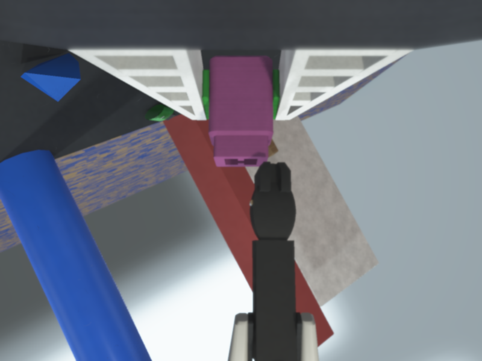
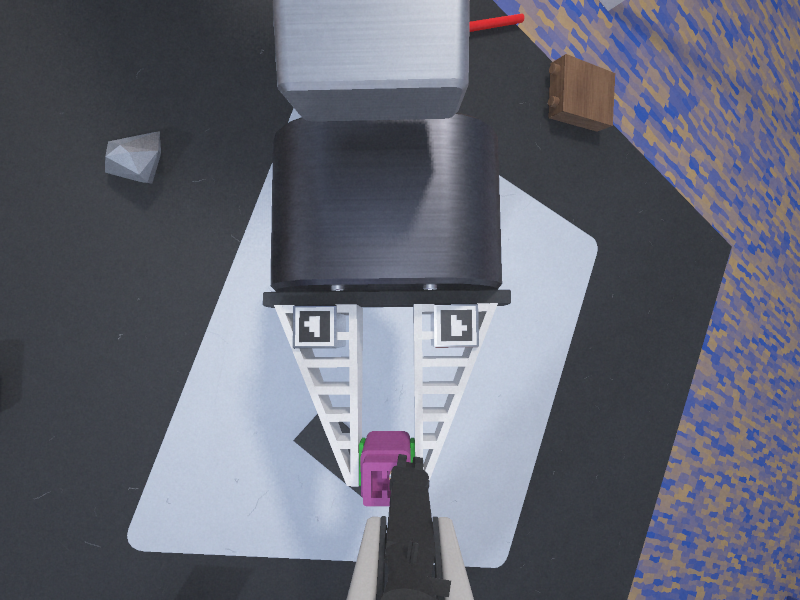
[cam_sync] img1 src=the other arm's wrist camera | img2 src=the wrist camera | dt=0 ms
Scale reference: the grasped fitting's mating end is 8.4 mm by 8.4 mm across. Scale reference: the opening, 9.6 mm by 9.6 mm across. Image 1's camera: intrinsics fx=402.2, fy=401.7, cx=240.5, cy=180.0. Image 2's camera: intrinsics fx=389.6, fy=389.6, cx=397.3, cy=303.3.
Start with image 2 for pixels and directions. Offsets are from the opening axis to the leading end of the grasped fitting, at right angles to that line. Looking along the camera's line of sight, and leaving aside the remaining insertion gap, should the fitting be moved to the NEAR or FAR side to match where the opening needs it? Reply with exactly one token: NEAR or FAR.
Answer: FAR

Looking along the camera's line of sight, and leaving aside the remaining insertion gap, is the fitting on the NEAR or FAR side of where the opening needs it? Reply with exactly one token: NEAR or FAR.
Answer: NEAR

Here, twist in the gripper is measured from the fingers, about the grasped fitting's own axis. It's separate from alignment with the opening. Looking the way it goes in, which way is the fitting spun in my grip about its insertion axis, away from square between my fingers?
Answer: Clockwise

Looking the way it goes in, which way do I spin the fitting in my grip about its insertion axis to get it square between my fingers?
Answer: Counterclockwise

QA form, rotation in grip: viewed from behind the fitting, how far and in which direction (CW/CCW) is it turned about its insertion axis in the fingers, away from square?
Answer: 9.0° CW

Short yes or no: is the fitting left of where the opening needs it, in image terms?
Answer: No

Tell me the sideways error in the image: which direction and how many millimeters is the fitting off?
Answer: Right, 8 mm

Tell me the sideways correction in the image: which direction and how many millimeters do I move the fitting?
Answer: Left, 8 mm

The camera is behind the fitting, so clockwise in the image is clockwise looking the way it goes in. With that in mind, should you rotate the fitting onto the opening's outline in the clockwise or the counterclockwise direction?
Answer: Rotate it in the counterclockwise direction.

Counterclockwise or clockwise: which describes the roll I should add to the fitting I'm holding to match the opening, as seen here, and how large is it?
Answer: Counterclockwise, 9.0°.

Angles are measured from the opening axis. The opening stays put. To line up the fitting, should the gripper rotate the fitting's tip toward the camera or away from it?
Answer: Rotate the tip 2.2° toward the camera.

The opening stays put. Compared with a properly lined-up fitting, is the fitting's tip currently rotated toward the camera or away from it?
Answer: The tip is rotated 2.2° away from the camera.
